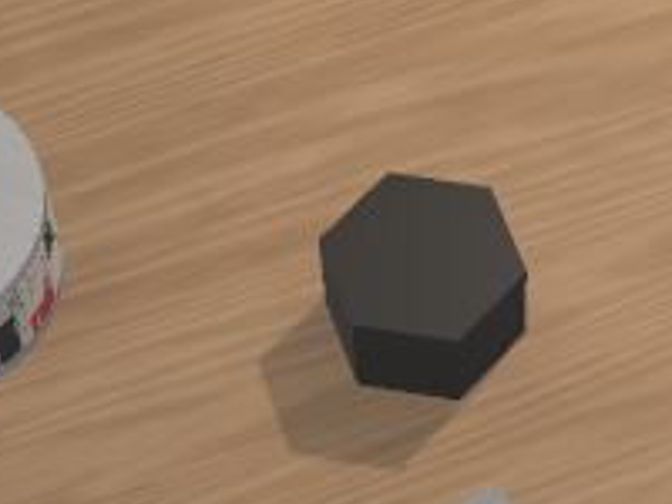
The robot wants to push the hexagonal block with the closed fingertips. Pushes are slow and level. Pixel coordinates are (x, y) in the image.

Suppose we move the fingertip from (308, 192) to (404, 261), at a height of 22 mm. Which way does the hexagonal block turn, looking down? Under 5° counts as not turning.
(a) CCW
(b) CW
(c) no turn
c
